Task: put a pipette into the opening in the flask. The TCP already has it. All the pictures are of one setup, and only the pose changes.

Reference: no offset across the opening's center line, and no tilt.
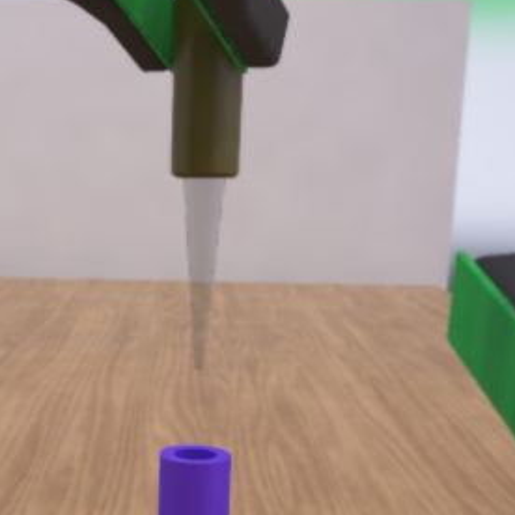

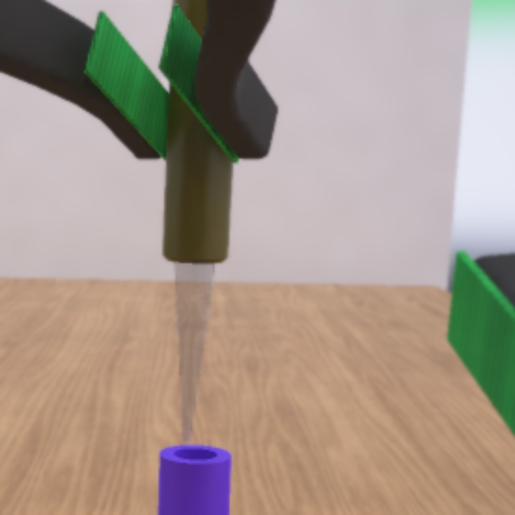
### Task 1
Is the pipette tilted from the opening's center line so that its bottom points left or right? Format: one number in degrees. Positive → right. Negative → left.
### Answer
-1
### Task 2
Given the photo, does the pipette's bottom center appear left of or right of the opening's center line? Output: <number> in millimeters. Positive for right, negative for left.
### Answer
-1.9
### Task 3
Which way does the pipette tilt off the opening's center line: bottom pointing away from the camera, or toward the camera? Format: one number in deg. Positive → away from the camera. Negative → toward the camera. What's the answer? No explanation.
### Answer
0
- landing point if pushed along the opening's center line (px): (186, 448)
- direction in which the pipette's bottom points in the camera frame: [-0.03, 0.97, 0.24]
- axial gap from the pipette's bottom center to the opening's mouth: 1.7 mm

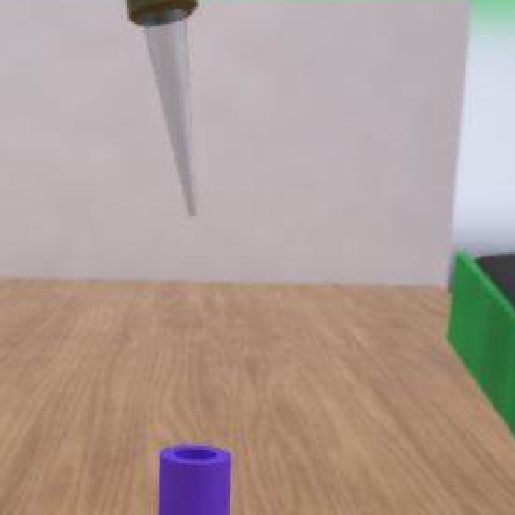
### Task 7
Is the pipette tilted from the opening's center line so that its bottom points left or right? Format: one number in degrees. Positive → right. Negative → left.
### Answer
11
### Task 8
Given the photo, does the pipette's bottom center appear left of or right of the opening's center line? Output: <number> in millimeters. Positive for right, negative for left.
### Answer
-1.8
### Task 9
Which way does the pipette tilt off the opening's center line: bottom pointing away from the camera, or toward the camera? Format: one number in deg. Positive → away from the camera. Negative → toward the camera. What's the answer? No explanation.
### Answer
-7
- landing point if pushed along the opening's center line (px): (186, 459)
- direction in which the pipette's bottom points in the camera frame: [0.16, 0.98, 0.09]
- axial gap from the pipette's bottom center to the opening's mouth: 48.5 mm

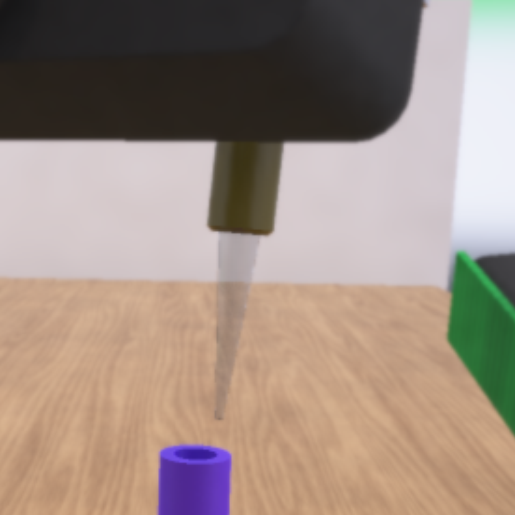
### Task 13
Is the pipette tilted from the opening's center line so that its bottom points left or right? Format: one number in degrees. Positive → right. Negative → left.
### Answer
-4
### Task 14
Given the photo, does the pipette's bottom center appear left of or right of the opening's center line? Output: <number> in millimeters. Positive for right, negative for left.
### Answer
4.5
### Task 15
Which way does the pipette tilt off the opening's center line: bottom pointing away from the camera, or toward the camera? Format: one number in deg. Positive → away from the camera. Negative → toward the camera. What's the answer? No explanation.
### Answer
-4
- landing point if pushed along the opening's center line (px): (217, 454)
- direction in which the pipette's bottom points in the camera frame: [-0.09, 0.98, 0.18]
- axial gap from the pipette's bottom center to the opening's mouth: 7.6 mm

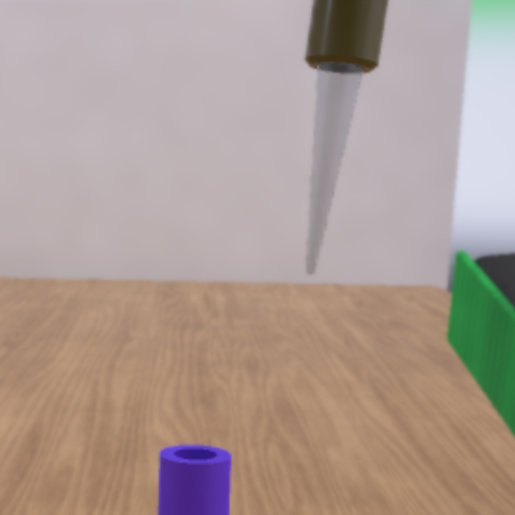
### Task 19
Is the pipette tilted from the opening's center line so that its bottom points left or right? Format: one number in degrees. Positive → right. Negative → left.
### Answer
-5
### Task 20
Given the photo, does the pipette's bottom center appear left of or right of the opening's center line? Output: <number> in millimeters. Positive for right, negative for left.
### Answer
20.8
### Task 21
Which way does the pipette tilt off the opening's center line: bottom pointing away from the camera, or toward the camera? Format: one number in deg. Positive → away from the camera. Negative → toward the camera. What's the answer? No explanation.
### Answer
-4
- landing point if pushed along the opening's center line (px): (298, 468)
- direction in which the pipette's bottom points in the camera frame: [-0.11, 0.98, 0.17]
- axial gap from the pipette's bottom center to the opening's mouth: 38.2 mm

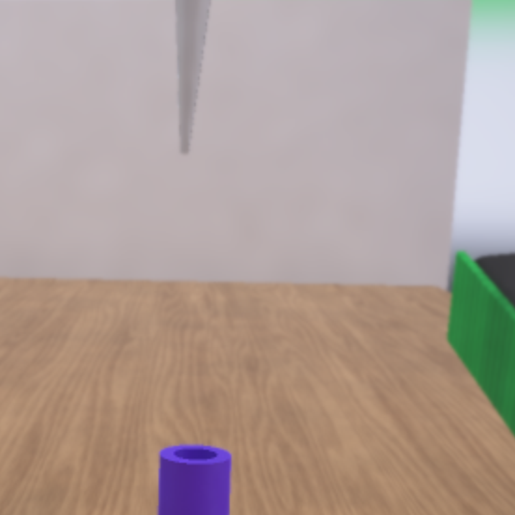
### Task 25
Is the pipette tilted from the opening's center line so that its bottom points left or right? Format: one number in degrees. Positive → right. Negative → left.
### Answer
-2
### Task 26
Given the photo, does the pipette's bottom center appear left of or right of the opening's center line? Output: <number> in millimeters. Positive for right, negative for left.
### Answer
-4.1
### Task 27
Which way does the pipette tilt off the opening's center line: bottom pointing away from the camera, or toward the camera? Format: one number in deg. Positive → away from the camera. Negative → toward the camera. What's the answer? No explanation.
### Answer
1
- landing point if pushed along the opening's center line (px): (175, 450)
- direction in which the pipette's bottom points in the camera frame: [-0.04, 0.97, 0.25]
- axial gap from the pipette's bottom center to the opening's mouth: 60.1 mm

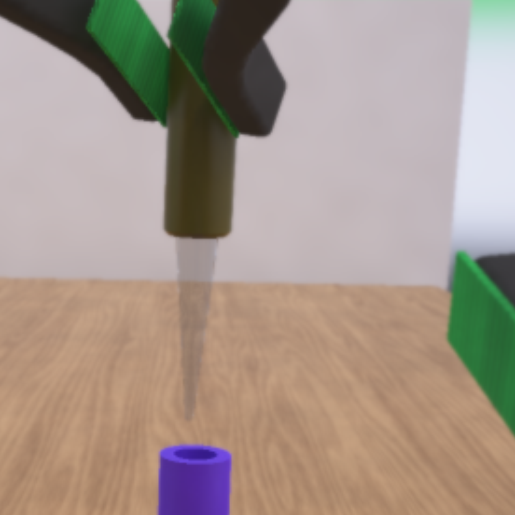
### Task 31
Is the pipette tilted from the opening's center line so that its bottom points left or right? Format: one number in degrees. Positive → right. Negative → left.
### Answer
-1
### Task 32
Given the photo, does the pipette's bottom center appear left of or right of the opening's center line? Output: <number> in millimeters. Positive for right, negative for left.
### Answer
-1.5
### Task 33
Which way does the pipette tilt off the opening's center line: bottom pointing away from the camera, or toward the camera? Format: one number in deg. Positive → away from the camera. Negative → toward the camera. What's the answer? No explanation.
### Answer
3
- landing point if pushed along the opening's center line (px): (187, 453)
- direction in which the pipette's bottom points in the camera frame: [-0.02, 0.96, 0.29]
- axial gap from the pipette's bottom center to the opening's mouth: 7.2 mm

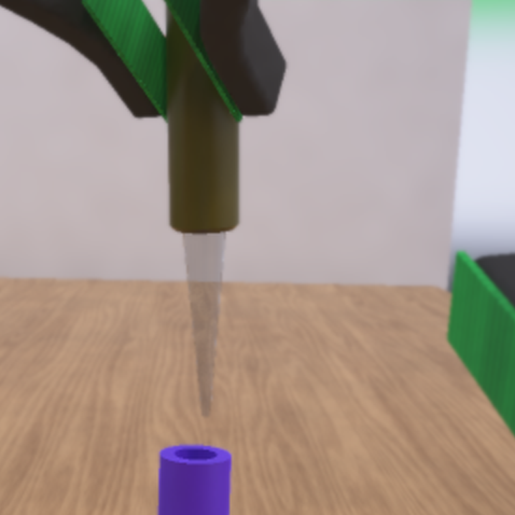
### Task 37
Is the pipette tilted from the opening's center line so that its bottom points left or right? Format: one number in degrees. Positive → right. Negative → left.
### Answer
2
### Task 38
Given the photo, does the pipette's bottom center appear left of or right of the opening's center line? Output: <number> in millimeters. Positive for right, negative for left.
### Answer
1.8
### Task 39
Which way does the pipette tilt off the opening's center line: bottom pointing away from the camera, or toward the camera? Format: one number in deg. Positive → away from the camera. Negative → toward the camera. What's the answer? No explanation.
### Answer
5
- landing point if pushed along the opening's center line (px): (204, 457)
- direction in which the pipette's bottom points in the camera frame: [0.04, 0.95, 0.32]
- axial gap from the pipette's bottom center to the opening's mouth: 8.7 mm
